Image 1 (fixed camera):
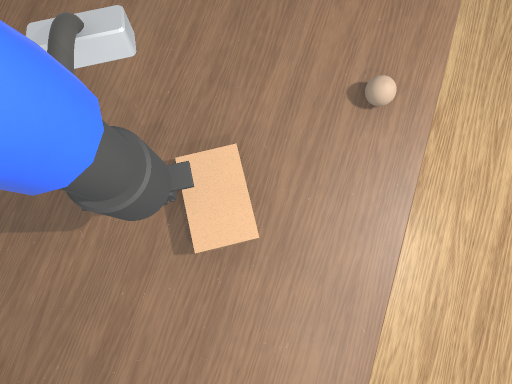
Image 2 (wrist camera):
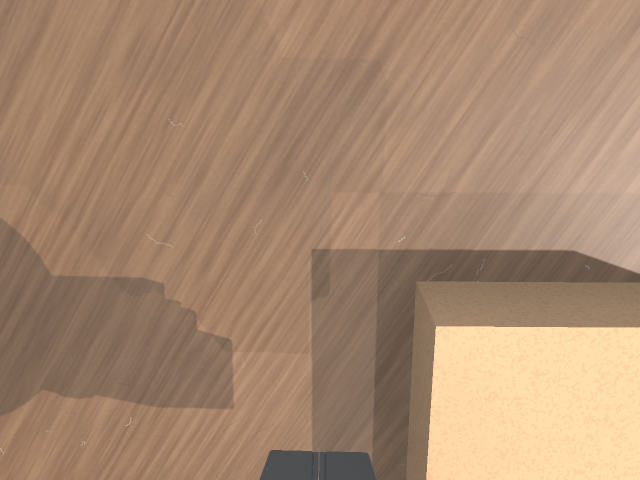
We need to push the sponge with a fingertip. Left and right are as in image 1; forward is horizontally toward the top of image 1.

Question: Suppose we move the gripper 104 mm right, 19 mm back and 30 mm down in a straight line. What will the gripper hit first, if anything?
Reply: The sponge
